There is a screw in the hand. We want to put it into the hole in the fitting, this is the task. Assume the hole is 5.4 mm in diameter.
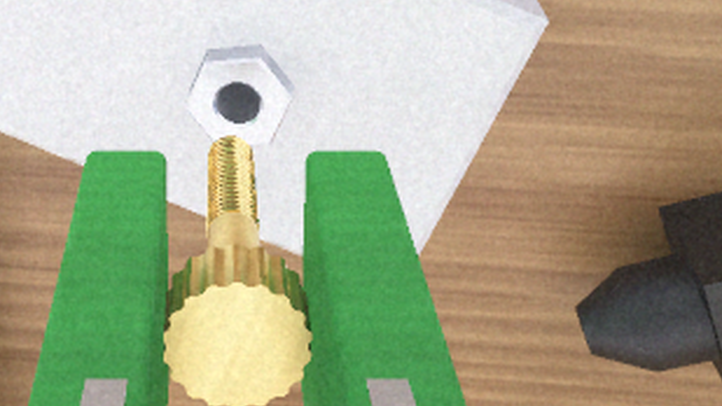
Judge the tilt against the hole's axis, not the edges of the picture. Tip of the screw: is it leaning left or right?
Left.
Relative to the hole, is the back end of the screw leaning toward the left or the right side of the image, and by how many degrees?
Toward the right side, 5.6 degrees
